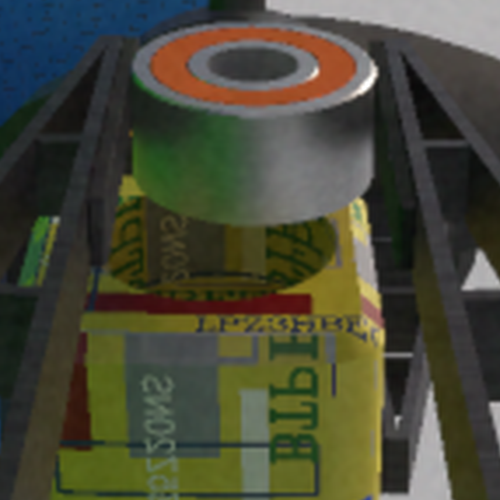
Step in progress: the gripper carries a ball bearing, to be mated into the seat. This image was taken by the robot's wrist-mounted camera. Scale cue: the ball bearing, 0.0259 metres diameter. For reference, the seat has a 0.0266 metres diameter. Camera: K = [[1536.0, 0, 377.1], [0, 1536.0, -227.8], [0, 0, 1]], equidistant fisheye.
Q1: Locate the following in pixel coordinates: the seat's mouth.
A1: (213, 239)
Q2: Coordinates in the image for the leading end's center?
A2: (252, 169)
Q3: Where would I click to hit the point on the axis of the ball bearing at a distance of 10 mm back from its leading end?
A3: (252, 85)
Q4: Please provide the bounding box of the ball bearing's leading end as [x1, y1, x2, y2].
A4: [133, 120, 371, 225]
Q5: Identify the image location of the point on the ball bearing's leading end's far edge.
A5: (250, 120)
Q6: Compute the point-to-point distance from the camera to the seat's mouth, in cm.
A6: 16.7 cm
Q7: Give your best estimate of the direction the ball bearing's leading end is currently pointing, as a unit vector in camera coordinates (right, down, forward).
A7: [-0.03, 0.98, 0.20]
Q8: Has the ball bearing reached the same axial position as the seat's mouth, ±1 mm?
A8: no
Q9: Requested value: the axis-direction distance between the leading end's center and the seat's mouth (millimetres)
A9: 6 mm
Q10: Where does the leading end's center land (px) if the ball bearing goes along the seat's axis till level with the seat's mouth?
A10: (252, 221)
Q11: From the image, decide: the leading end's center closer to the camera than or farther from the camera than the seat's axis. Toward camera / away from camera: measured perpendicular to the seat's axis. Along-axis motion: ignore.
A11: farther
